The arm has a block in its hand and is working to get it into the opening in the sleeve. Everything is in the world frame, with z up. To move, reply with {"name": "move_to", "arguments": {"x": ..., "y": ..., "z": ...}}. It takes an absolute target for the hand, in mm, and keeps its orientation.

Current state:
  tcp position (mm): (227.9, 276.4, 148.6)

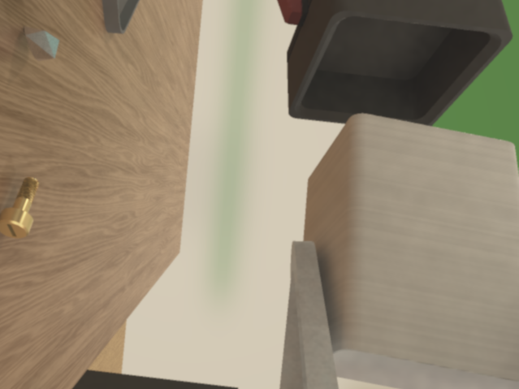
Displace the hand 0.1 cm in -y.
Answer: {"name": "move_to", "arguments": {"x": 227.9, "y": 275.4, "z": 148.6}}
